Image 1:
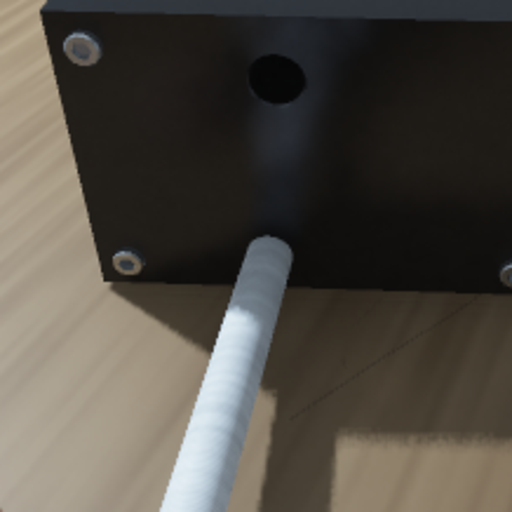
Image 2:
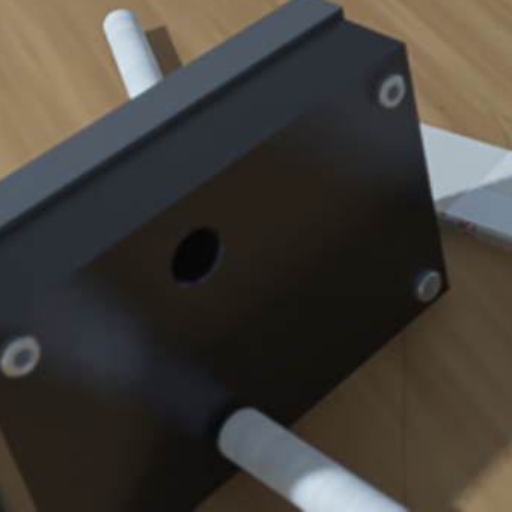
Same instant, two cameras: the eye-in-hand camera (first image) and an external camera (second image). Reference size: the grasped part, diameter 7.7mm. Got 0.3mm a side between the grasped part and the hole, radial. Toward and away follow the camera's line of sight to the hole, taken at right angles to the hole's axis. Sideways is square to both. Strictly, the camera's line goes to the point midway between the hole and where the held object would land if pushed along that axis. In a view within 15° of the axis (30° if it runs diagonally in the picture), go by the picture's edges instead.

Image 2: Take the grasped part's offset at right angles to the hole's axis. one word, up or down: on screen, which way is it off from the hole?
down
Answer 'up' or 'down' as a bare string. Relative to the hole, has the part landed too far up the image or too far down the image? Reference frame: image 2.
down
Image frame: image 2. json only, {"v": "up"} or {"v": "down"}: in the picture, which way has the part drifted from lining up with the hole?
{"v": "down"}
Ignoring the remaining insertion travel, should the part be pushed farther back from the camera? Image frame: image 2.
No.
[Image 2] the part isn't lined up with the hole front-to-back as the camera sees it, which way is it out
back, away from the camera
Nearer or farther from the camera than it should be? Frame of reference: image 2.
farther
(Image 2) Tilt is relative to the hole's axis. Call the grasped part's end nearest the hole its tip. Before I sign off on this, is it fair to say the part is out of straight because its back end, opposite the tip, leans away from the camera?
No
